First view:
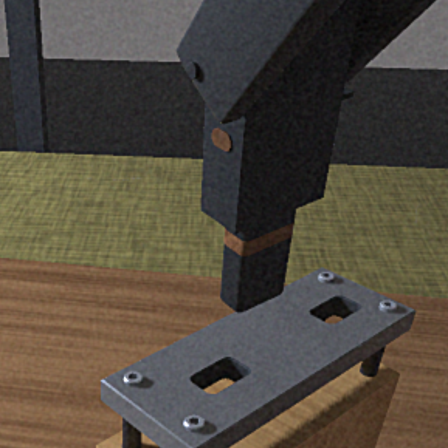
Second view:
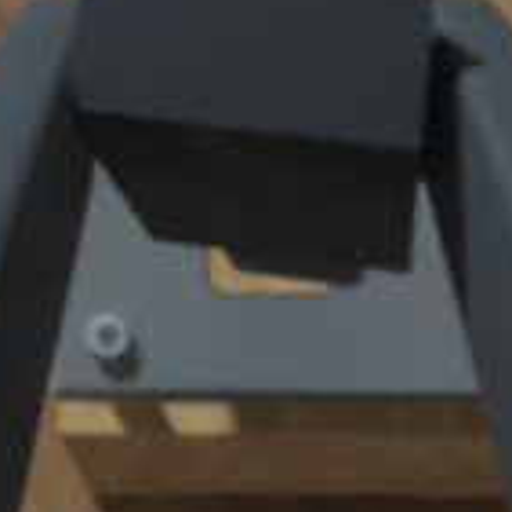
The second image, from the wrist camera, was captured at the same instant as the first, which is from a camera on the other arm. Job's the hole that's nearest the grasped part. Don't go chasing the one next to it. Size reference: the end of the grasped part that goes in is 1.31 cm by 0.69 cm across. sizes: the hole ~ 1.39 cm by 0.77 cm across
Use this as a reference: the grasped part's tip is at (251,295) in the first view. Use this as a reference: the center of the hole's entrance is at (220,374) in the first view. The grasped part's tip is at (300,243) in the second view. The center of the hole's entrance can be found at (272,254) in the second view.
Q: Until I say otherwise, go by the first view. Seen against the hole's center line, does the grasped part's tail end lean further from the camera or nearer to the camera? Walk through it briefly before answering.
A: If it were straight, the grasped part would be seen about 59° from end-on
It's seen about 53° from end-on
Its tail end leans 59 - 53 = 6° nearer to the camera, so its leading end points further from the camera
Answer: Nearer
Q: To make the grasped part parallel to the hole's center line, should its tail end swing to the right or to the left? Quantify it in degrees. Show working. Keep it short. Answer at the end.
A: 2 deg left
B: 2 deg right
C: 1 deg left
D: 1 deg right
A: Leading end at (251,295)
30 mm back along its center line: (266,164)
If it were straight, that would be at (272,157)
The difference has a component of 4.6 px to the left
At about 5.53 px/mm, that's 4.6 / 5.53 = 0.8 mm
Its tail end leans asin(0.8 / 30) = 2° that way, so its leading end points to the right
Answer: B
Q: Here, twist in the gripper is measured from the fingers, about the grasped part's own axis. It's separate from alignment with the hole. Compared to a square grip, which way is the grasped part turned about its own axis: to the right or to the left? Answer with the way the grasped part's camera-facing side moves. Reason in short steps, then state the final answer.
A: Across its leading end, its midline runs from (228,306) to (274,285)
Square in the fingers, that would run from (231,308) to (271,283)
So it's rolled about 8° to the left
Answer: Left
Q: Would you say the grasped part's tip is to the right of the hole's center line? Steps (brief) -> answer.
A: Leading end at (251,295), hole at (220,374)
Gap along the axis ≈ 23.4 mm
Pushed straight in, it lands at (238,380)
Its miss has a component of 18.9 px to the right
Scale that way ≈ 4.27 px/mm
Offset = 18.9 / 4.27 = 4.4 mm
Answer: Yes
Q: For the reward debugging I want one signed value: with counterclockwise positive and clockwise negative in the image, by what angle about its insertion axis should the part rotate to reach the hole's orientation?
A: 8°
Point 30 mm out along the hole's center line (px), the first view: (234,263)
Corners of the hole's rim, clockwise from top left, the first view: (188,378), (228,356), (252,371), (212,394)
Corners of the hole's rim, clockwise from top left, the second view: (209,218), (334,219), (336,291), (208,290)
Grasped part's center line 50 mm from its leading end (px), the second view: (264,103)
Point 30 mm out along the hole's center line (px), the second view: (285,178)
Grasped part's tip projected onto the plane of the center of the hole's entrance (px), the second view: (287,295)
